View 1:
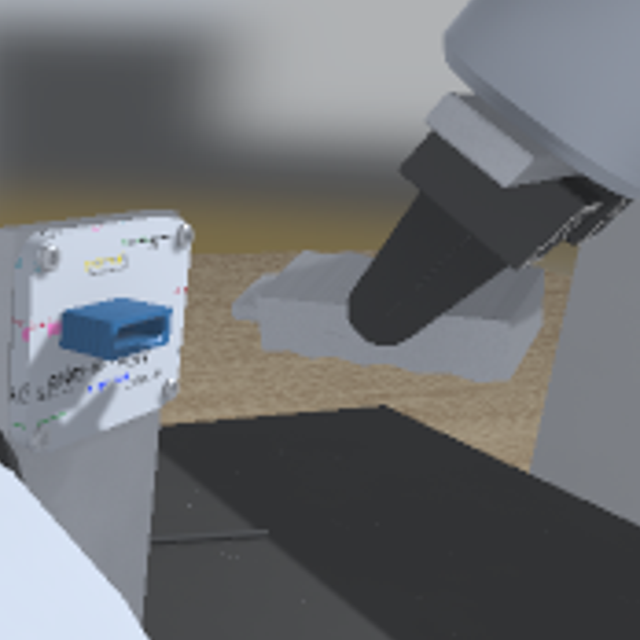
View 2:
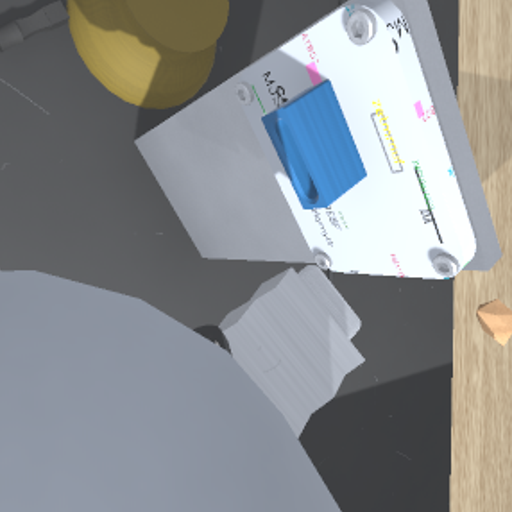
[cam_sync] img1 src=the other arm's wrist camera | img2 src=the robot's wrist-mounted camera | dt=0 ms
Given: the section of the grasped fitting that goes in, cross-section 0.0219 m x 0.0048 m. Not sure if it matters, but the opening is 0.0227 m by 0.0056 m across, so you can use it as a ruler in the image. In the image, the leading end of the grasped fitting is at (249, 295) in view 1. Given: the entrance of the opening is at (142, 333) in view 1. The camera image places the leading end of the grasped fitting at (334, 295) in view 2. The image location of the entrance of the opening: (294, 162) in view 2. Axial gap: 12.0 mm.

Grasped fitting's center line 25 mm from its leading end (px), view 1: (337, 304)
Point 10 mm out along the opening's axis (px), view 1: (174, 341)
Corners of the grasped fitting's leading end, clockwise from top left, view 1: (230, 305), (265, 272), (267, 286), (232, 320)
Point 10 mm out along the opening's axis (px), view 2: (267, 181)
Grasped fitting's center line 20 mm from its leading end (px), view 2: (286, 344)
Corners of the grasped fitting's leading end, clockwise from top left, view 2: (306, 268), (315, 263), (363, 324), (352, 327)
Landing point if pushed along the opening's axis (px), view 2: (363, 270)
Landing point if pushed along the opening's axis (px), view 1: (211, 288)

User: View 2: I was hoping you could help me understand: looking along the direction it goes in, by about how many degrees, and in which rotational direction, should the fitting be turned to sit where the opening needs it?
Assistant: 19° clockwise

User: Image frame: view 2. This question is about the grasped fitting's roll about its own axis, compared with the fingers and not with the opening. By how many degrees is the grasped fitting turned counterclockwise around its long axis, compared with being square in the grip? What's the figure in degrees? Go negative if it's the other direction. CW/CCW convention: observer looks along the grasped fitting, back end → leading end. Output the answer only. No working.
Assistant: 19

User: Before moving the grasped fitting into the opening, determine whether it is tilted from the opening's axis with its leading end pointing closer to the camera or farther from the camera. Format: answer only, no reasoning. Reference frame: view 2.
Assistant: Farther

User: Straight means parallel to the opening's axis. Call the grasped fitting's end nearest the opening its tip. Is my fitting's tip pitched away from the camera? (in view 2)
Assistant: Yes.

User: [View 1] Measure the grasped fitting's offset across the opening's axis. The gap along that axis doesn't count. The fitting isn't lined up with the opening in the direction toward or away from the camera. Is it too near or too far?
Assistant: Too far

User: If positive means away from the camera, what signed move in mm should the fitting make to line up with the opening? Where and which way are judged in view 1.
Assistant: -30.3 mm
